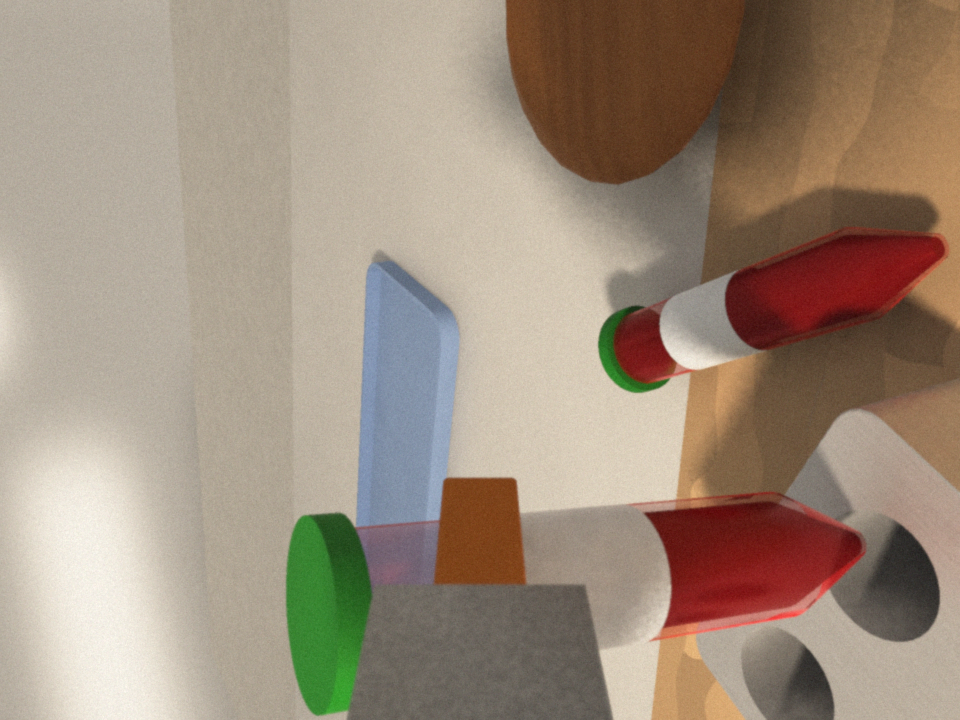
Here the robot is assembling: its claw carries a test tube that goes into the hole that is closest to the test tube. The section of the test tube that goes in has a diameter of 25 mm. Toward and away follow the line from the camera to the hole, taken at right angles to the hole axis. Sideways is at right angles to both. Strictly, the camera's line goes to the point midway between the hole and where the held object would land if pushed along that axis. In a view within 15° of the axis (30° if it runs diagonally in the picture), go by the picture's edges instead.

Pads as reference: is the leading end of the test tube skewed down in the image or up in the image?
Down
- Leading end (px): (854, 543)
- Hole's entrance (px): (876, 575)
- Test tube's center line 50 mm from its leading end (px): (665, 567)
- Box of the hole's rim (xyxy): [821, 509, 940, 641]
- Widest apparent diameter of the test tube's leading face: 30 px
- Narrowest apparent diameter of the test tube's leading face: 23 px
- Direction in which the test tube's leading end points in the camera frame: [0.90, 0.00, 0.44]
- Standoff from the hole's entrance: 3 mm
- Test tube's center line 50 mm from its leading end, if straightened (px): (678, 614)
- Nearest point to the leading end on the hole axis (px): (868, 579)
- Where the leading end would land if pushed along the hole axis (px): (863, 540)
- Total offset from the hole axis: 8 mm
